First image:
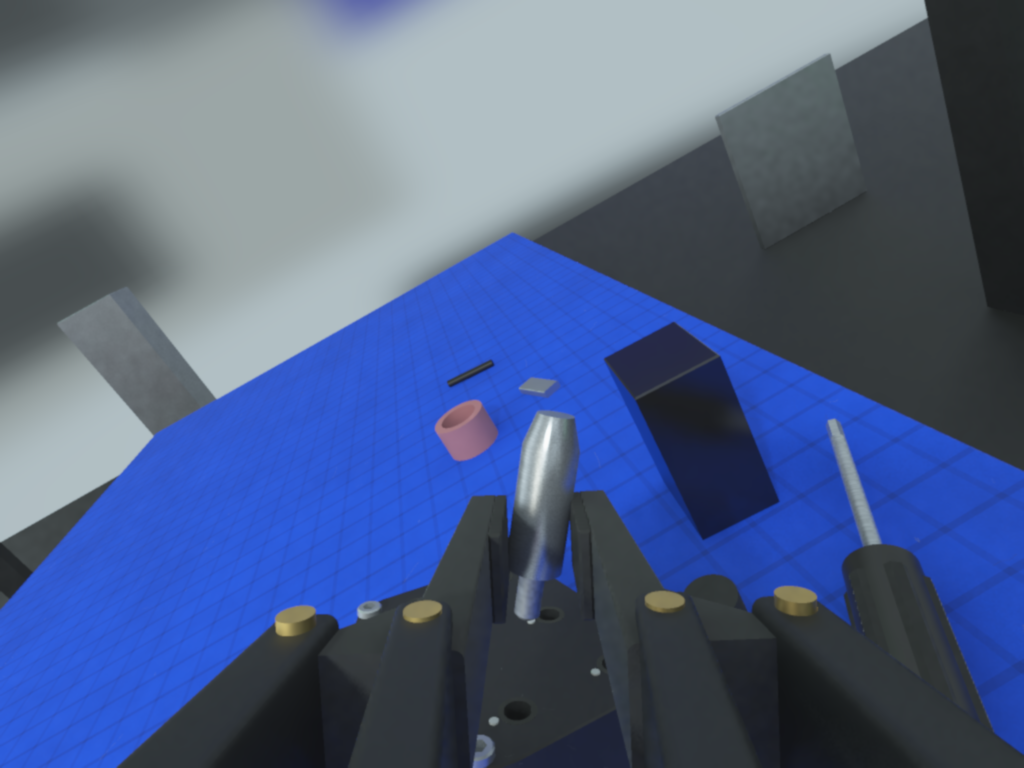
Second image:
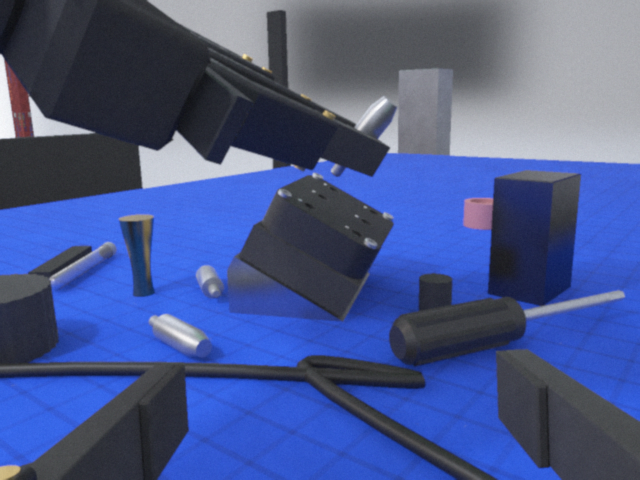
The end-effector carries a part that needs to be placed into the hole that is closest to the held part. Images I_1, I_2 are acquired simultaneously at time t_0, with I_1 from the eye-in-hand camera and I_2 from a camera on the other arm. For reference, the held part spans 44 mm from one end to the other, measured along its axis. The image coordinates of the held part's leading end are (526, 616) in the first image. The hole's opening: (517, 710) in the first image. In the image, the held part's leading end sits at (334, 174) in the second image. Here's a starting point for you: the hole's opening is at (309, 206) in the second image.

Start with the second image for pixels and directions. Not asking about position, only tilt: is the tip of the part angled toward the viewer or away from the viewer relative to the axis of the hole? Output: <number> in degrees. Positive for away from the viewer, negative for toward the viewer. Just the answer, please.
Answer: 6
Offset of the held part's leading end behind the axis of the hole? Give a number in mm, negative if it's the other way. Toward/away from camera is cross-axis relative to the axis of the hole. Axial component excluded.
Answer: -0.4
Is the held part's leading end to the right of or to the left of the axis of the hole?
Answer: Right
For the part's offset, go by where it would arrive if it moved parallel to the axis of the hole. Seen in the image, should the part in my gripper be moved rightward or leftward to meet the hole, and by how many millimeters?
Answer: Leftward, 3.6 mm
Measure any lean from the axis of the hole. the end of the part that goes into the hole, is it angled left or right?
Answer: left
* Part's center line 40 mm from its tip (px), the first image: (553, 434)
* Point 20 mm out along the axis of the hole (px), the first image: (512, 623)
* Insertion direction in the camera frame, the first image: [0.06, 0.99, 0.12]
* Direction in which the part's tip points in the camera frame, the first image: [-0.14, 0.99, 0.09]
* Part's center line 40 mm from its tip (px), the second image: (385, 108)
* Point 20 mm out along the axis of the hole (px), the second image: (327, 171)
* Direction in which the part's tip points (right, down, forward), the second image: [-0.58, 0.71, 0.41]
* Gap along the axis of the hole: 20.4 mm
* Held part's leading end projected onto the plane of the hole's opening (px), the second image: (315, 209)
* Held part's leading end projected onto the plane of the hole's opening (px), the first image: (531, 703)
